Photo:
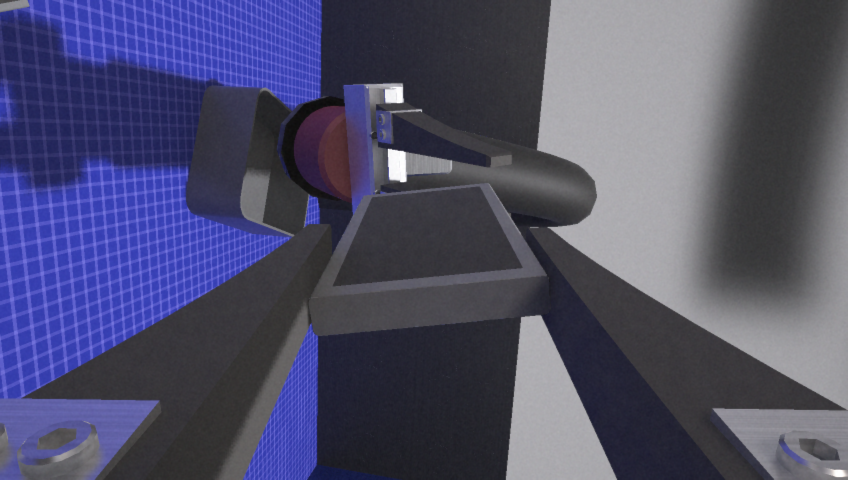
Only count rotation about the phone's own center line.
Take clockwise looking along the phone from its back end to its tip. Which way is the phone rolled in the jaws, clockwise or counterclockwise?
Counterclockwise
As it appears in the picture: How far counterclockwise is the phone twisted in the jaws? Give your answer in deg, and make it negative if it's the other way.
7
